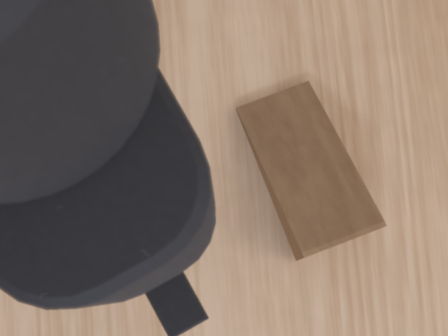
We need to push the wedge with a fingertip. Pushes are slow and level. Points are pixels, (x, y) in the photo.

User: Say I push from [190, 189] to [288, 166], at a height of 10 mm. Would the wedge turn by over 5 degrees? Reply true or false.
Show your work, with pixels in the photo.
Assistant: In the photo, it goes mostly right.
The center of mass is at [313, 186].
The push's line passes above the center of mass.
Pushing right, above the center of mass, turns it clockwise.
Answer: true
